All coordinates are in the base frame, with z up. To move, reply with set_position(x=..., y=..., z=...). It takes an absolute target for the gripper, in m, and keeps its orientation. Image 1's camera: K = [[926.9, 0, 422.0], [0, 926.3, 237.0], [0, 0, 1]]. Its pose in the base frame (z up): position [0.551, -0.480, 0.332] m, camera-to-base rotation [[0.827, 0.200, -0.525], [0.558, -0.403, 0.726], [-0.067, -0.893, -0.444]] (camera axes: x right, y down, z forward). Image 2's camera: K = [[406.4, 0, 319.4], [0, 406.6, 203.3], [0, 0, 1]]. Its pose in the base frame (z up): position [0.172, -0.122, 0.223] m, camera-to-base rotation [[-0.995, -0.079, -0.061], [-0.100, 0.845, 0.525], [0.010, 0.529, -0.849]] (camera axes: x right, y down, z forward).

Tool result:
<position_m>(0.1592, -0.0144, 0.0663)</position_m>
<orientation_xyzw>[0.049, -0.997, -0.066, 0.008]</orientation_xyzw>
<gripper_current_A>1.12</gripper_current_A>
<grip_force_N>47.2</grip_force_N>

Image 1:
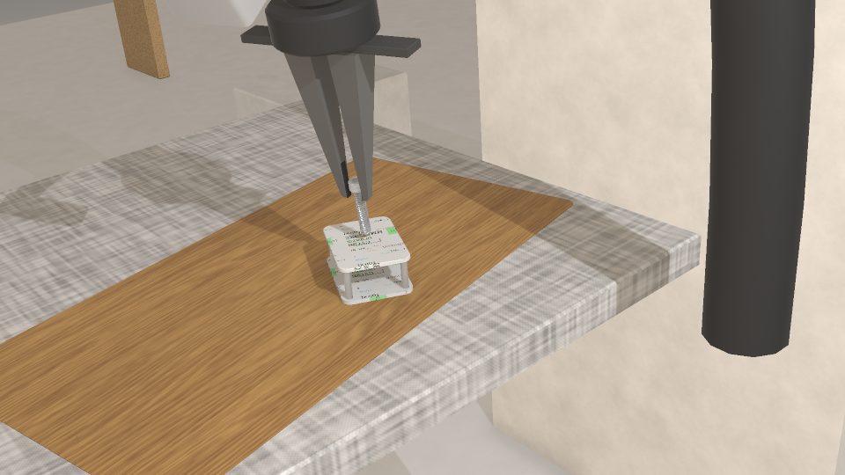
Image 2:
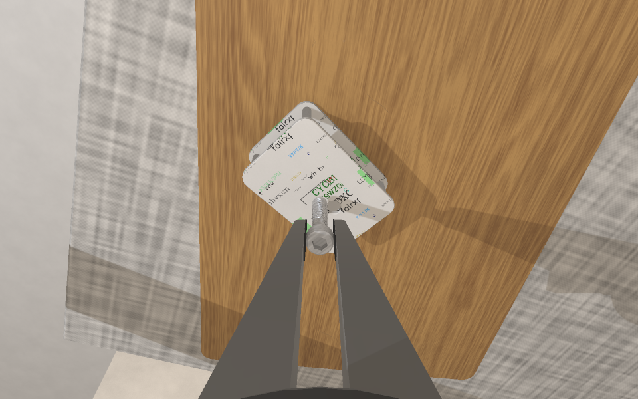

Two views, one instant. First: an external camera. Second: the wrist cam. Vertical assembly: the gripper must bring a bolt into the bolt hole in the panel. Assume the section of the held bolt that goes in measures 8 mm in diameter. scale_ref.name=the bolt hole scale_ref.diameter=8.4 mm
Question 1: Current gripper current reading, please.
1.12 A
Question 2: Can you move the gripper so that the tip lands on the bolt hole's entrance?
set_position(x=0.1508, y=-0.0075, z=0.0592)
